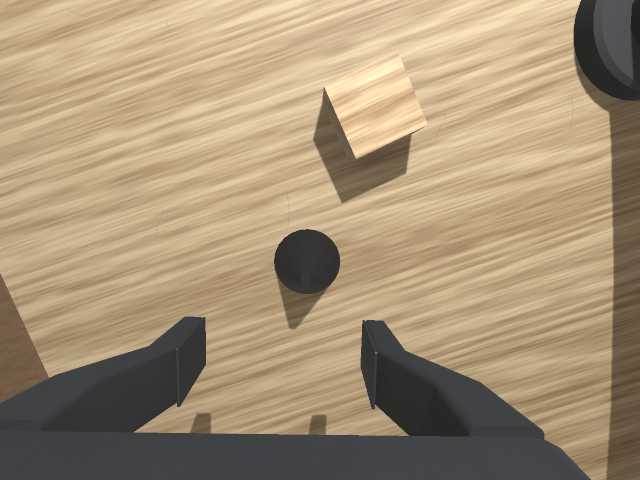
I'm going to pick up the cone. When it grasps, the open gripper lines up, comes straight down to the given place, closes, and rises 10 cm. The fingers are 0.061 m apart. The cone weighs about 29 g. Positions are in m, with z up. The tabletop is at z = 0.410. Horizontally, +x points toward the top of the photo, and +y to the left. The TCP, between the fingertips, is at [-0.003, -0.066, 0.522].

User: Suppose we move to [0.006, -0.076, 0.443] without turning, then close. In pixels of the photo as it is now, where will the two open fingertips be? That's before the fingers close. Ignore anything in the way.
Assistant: [260, 272] and [360, 274]

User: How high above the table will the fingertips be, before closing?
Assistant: 0.033 m

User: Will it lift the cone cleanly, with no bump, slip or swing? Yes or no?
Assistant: Yes

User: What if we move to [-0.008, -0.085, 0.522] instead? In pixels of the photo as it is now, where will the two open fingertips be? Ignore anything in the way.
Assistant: [253, 352] and [407, 355]

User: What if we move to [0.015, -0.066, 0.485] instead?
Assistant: [226, 273] and [351, 276]

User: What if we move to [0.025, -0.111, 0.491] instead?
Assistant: [317, 257] and [447, 260]

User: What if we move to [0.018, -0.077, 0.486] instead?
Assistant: [247, 267] and [373, 270]
